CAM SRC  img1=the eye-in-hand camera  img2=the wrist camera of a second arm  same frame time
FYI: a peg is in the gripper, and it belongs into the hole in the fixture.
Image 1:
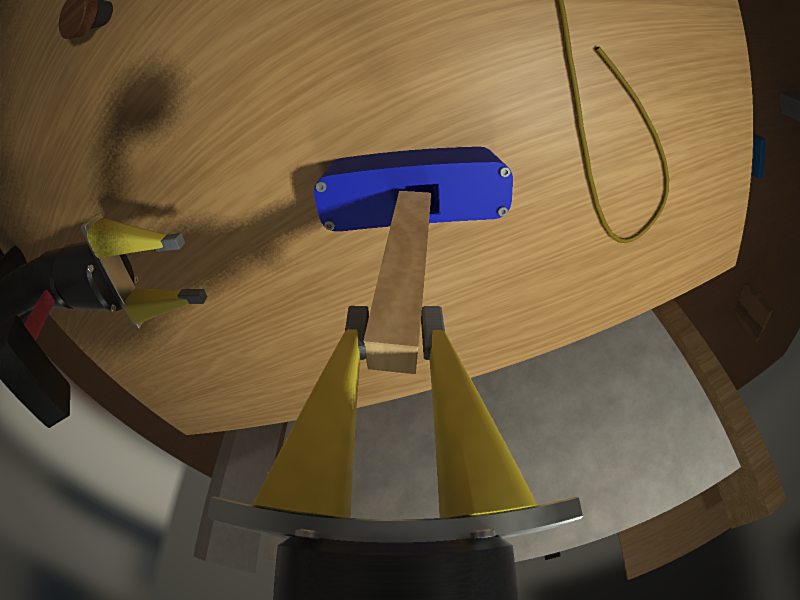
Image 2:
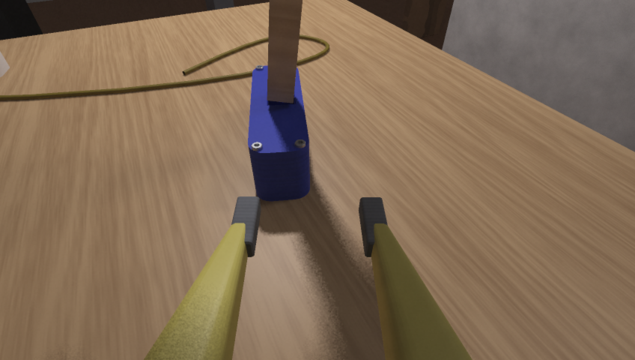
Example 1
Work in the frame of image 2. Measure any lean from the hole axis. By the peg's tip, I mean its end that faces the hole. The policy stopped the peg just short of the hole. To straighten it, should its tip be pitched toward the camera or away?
Its tip should be pitched toward the camera.
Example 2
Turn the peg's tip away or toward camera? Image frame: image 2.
toward
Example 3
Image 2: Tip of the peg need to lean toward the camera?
Yes
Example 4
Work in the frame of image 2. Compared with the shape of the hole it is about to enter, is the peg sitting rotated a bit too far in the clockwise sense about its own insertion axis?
Yes
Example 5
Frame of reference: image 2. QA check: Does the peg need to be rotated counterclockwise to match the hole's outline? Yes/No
Yes
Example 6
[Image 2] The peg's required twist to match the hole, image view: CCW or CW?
CCW
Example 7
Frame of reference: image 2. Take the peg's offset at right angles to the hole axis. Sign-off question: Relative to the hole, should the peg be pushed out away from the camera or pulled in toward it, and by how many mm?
Out away from the camera, 4.7 mm
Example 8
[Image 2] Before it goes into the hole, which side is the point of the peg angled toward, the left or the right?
It's angled toward the left.
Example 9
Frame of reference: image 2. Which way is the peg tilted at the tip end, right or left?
Left
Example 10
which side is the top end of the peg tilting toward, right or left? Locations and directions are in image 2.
right
